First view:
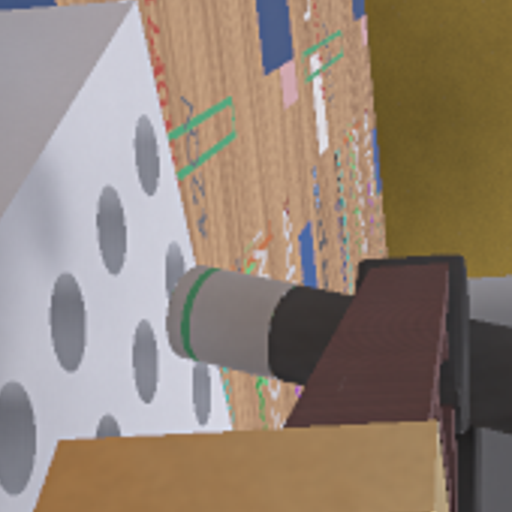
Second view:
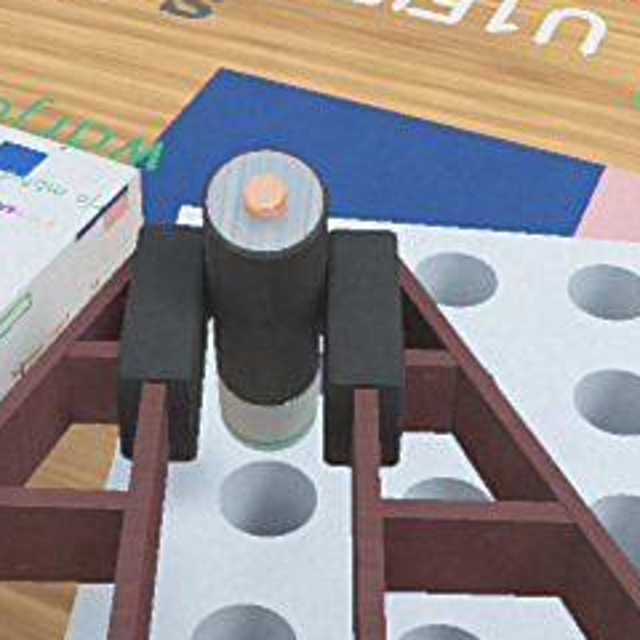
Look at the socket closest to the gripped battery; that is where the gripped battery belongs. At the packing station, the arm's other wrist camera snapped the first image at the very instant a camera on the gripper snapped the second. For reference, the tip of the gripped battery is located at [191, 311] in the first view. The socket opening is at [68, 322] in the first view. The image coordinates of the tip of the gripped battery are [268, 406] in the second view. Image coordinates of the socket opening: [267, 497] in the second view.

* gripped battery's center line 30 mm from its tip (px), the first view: [439, 364]
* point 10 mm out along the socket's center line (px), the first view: [156, 317]
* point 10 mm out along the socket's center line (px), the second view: [268, 435]
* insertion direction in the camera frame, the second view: [-0.01, 0.80, 0.61]
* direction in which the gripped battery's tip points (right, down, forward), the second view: [0.01, 0.51, 0.86]
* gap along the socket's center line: 13.7 mm
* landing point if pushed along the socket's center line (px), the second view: [268, 492]
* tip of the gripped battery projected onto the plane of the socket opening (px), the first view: [70, 318]
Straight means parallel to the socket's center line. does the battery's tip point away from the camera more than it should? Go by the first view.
yes
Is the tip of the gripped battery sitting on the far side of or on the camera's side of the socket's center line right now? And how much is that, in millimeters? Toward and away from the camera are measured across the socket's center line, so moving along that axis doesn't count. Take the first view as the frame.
far side, 0.6 mm
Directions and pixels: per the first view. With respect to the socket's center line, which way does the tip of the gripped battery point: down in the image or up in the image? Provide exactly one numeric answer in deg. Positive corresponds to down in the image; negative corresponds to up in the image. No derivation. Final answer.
-13
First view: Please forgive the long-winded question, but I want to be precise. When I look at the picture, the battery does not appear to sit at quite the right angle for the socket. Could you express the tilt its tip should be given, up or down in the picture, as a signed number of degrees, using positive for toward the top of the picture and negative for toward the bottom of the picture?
-13°
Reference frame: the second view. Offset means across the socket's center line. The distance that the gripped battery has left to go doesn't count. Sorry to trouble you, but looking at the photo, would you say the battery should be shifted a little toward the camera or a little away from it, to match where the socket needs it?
toward
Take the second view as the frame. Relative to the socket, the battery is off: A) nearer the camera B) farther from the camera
B
